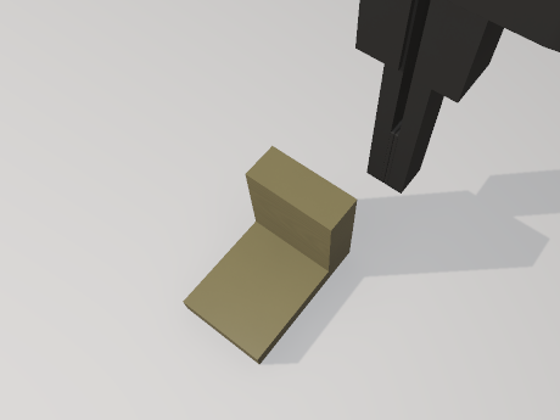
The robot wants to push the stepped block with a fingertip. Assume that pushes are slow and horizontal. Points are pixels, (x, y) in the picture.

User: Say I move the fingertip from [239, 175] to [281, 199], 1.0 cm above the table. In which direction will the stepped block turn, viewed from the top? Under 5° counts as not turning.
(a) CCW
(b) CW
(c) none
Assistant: b
